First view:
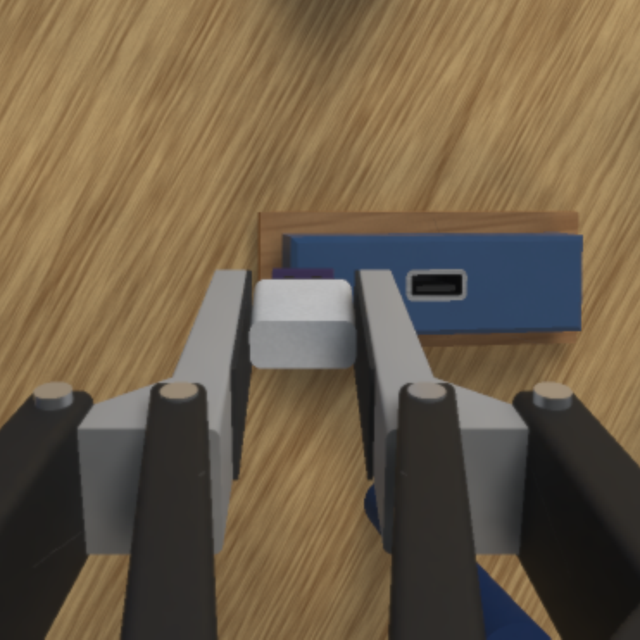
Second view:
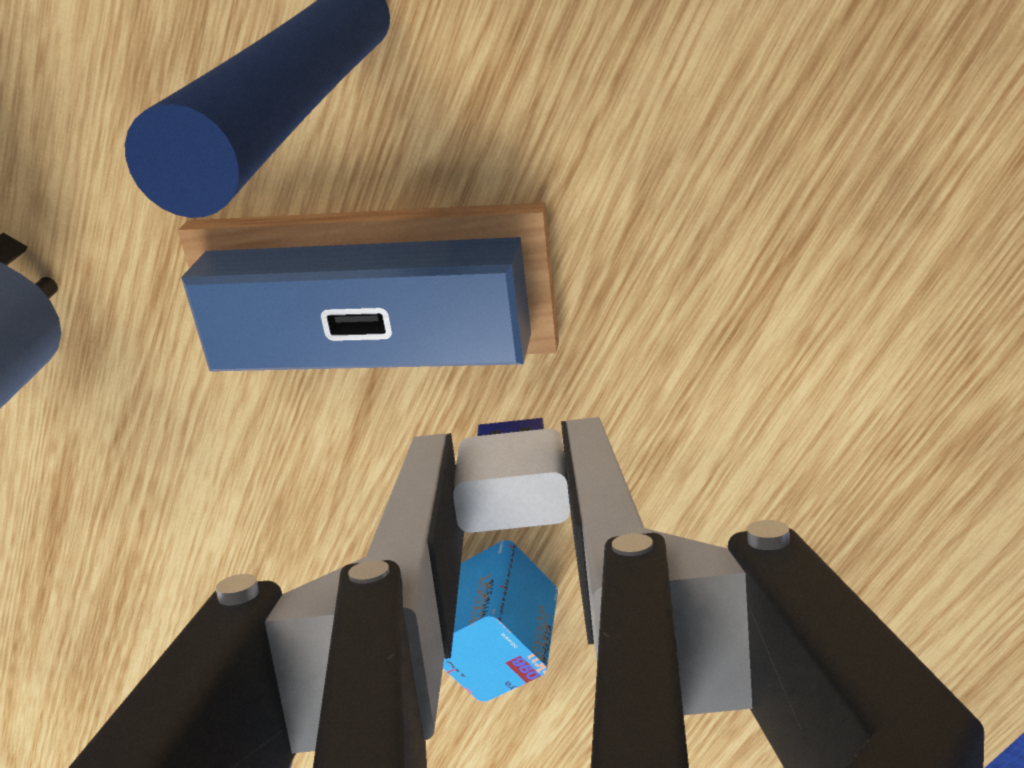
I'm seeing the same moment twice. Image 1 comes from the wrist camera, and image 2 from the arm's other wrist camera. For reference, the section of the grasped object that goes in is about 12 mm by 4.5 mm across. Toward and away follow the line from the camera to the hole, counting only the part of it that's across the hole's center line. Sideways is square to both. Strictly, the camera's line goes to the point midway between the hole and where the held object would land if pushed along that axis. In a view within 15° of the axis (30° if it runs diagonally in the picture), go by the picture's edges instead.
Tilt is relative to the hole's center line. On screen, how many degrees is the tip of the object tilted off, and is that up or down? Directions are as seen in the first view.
14.2°, up

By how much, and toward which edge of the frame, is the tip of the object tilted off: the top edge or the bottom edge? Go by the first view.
14.2° toward the top edge

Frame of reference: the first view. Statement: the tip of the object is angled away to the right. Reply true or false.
true

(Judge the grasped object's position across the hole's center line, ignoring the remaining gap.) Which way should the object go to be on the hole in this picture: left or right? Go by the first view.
right

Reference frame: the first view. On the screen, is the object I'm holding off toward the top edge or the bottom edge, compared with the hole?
top

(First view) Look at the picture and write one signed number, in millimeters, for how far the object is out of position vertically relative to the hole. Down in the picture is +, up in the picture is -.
-5 mm

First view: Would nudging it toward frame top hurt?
Yes
